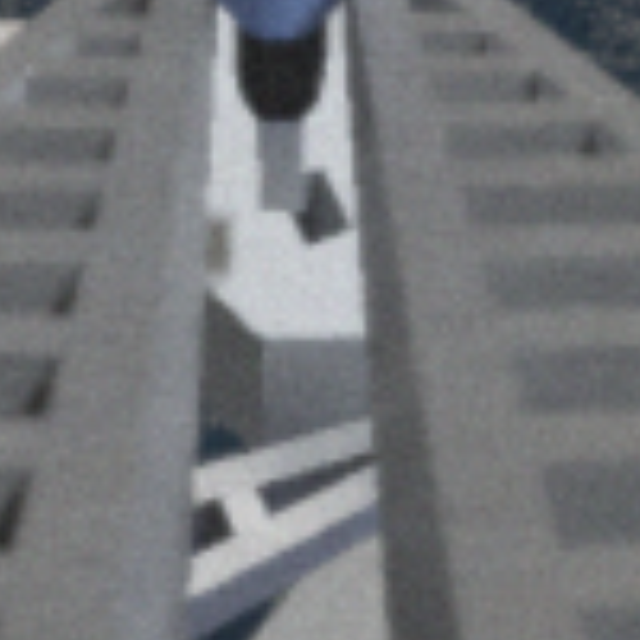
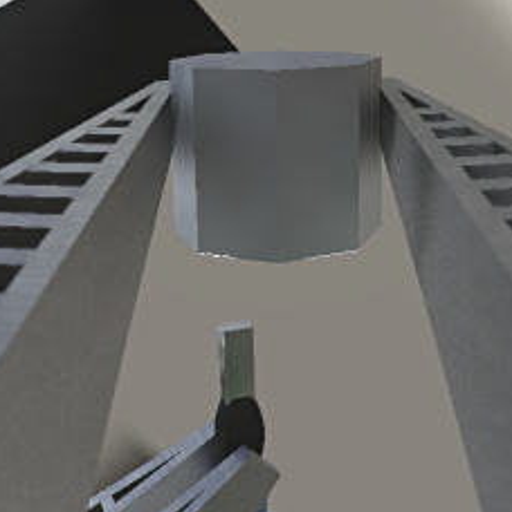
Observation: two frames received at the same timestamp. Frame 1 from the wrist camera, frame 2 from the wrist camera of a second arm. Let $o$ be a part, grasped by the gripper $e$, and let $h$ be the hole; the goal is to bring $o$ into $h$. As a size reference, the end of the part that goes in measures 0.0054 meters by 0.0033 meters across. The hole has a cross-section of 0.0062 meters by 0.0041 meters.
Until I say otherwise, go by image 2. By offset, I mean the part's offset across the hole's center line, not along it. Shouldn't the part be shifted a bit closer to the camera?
No

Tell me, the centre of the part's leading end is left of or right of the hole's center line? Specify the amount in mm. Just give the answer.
Left, 3.7 mm

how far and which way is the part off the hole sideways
3.7 mm left

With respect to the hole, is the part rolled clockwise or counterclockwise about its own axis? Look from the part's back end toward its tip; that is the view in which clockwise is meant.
Clockwise

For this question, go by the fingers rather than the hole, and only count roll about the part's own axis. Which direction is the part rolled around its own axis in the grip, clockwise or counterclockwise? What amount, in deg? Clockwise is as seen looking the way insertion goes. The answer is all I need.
0°
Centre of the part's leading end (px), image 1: (281, 179)
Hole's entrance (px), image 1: (313, 205)
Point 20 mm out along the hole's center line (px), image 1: (315, 89)
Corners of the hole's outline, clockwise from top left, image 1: (275, 183), (321, 165), (352, 228), (305, 246)
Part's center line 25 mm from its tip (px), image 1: (279, 11)
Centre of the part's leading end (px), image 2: (235, 325)
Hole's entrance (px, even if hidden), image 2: (254, 238)
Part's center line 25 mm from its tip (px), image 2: (240, 444)
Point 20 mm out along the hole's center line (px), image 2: (257, 341)
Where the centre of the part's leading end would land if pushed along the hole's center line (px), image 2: (232, 246)
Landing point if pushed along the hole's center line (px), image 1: (282, 260)

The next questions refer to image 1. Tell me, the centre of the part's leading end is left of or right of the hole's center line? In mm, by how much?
Left, 2.5 mm

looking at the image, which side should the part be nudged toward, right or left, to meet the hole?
right
